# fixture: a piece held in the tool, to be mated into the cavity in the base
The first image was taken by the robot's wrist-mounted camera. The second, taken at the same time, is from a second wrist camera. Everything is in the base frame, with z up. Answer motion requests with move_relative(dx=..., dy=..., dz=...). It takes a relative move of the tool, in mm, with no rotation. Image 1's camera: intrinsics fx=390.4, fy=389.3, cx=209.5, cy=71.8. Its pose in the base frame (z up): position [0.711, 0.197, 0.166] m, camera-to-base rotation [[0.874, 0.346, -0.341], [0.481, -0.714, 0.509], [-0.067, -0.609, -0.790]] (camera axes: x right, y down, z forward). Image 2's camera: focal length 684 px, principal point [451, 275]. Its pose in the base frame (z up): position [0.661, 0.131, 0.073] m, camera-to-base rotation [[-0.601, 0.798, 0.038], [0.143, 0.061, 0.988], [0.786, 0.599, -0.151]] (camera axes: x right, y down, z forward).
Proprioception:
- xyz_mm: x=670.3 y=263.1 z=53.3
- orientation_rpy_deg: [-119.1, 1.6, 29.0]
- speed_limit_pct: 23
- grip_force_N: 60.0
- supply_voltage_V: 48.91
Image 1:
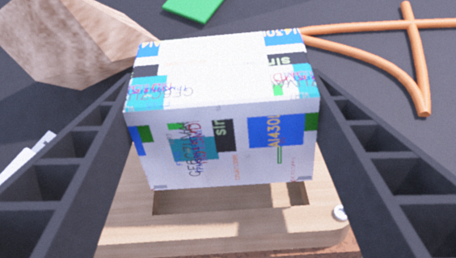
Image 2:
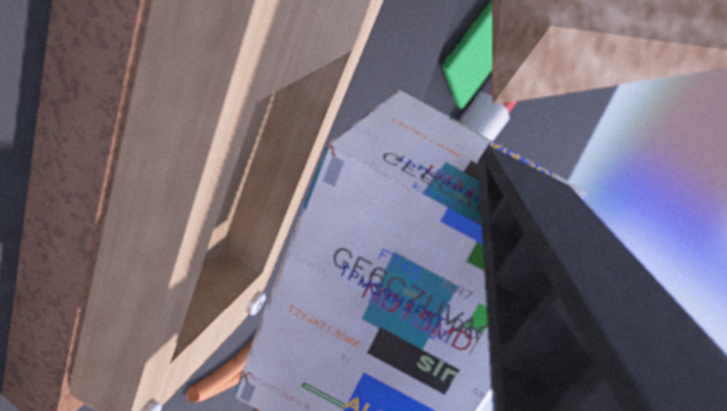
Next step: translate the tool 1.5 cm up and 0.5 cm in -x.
move_relative(dx=-5.0, dy=0.0, dz=15.0)
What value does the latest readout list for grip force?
60.0 N
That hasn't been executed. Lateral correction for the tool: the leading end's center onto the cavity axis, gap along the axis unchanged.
move_relative(dx=-0.4, dy=-1.9, dz=0.3)
